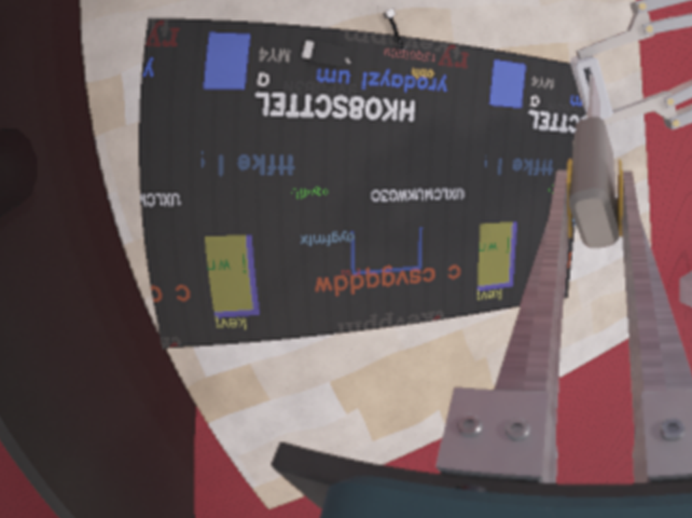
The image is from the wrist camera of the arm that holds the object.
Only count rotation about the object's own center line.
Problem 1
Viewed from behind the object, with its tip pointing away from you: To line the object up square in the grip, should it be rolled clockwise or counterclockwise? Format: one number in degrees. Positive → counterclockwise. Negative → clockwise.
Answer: -14
